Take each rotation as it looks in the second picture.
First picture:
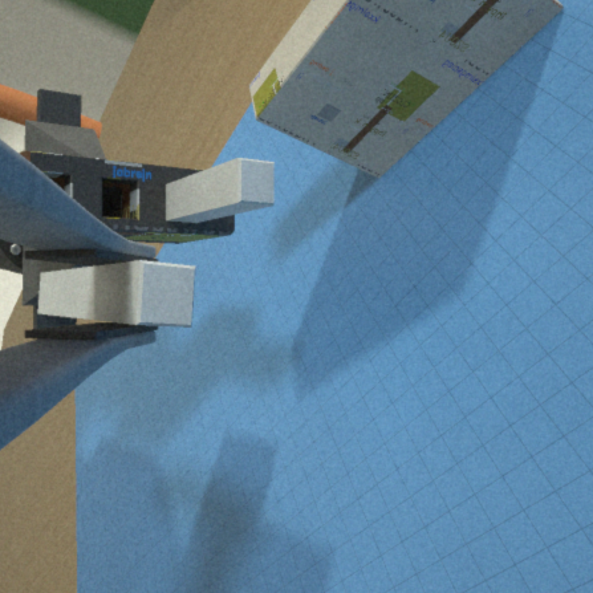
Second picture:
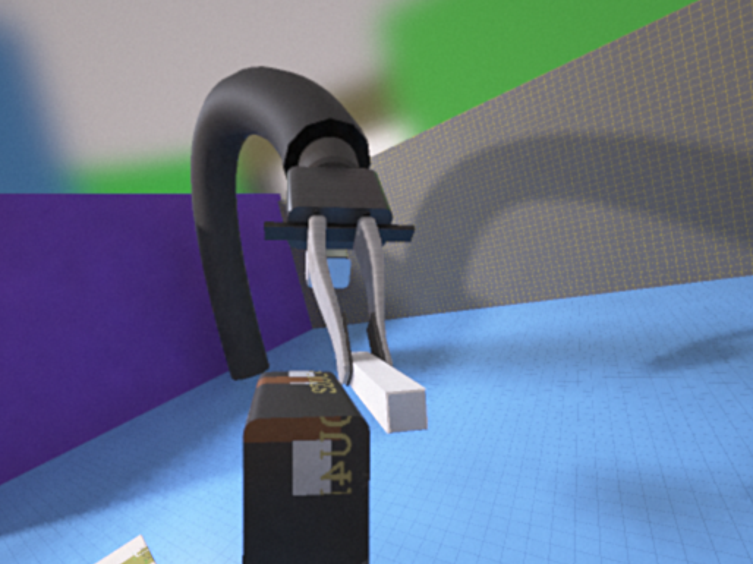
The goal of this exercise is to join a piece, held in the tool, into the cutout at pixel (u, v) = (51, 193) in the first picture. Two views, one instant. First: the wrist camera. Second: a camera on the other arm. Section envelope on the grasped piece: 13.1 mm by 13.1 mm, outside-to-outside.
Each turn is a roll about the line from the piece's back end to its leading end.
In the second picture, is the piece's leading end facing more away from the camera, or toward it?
toward

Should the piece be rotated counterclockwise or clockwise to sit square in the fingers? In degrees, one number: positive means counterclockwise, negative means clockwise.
-4

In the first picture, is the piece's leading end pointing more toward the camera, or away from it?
away
